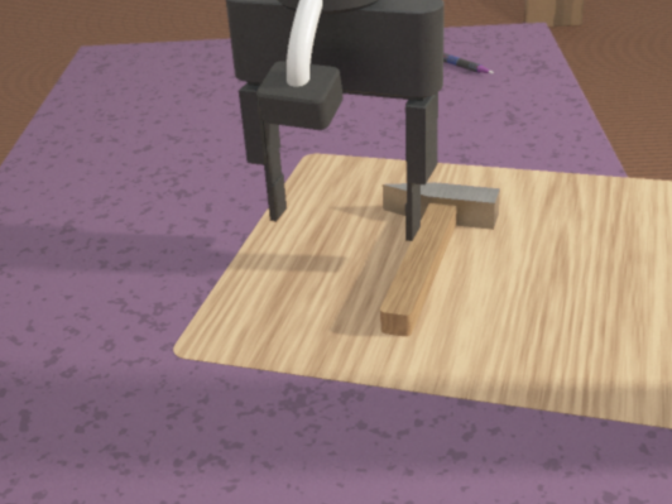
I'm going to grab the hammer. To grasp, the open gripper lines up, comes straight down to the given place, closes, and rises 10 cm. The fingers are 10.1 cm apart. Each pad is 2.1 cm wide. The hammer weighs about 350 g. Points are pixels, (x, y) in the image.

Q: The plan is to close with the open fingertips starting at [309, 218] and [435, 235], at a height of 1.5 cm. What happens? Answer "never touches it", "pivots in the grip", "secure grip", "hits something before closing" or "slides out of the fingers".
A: hits something before closing
